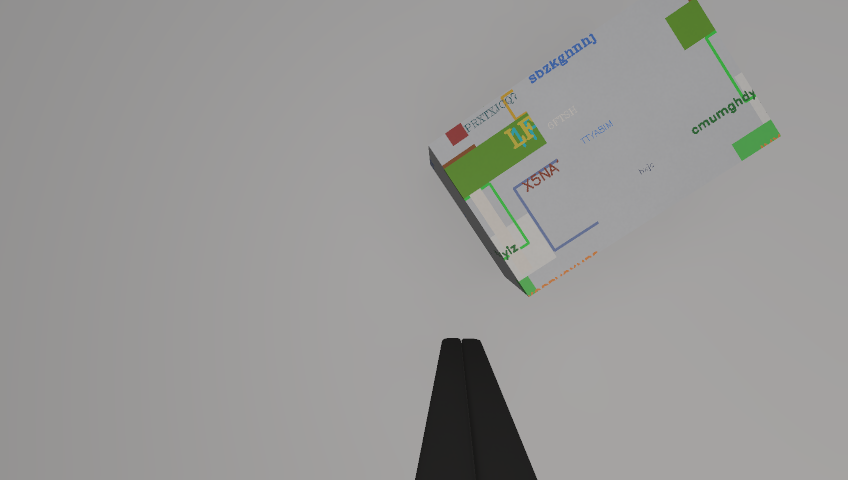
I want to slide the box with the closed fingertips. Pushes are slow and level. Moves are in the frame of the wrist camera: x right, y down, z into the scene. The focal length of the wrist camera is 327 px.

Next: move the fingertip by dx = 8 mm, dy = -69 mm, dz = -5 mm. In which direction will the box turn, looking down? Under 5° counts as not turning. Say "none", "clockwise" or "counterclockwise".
clockwise

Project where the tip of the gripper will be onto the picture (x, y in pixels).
[485, 150]

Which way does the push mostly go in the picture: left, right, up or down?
up

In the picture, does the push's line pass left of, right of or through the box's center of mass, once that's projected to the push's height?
Left of it
